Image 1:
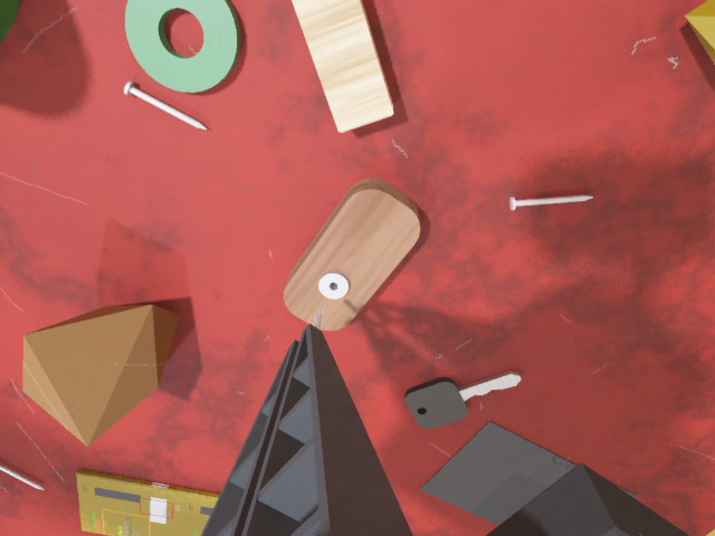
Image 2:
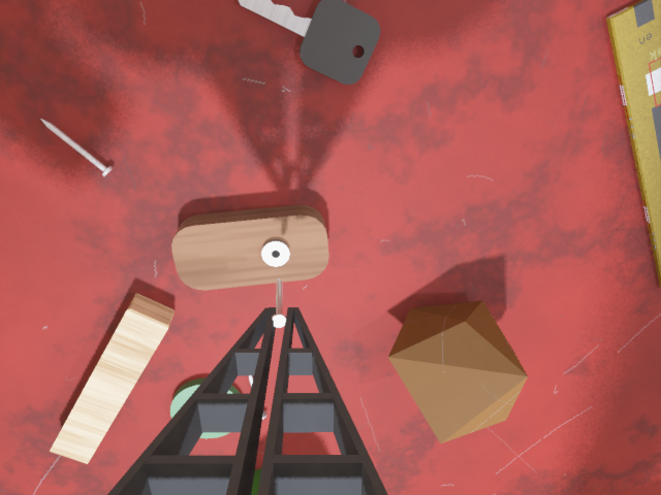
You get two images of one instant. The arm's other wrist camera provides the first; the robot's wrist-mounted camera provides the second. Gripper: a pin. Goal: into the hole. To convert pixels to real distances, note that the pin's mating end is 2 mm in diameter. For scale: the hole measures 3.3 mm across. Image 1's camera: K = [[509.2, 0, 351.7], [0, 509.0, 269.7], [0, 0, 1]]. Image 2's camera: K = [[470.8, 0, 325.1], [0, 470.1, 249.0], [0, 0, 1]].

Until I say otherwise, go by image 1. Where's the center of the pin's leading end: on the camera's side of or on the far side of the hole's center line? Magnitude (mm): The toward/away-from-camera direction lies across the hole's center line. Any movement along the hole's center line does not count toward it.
0.1 mm to the camera's side
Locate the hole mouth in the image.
[333, 286]
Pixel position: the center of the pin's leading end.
[320, 307]
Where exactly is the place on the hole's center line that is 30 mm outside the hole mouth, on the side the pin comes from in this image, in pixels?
[324, 337]
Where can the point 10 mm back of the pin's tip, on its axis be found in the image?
[317, 324]
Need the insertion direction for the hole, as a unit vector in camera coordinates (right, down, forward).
[0.05, -0.48, 0.87]
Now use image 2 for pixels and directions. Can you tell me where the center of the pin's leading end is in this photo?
[279, 278]
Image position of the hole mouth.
[275, 254]
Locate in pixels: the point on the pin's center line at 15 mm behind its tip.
[279, 300]
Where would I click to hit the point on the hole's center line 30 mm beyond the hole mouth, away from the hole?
[274, 294]
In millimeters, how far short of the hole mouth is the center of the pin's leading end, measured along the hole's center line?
14.3 mm
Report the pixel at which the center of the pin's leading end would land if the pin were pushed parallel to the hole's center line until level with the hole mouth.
[279, 260]
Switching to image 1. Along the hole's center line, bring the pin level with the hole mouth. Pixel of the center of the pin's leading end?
[325, 284]
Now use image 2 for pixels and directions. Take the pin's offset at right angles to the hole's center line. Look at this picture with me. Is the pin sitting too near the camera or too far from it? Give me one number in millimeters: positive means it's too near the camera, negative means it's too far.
-2.6 mm
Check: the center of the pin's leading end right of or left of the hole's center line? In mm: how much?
1.5 mm right
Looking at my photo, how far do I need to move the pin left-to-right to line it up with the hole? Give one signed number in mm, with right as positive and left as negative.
-1.5 mm
